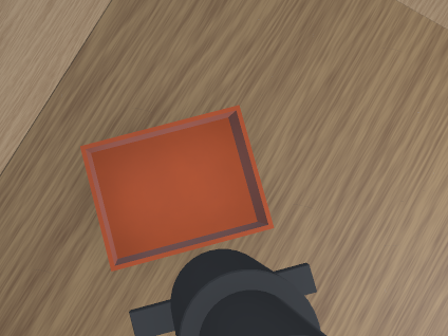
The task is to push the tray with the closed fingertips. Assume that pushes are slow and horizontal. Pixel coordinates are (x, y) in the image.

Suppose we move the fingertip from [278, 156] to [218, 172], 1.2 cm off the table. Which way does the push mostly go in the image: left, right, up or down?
left

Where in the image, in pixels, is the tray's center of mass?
[174, 187]

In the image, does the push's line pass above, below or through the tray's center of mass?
Through it

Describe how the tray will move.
It slides along with almost no turn.
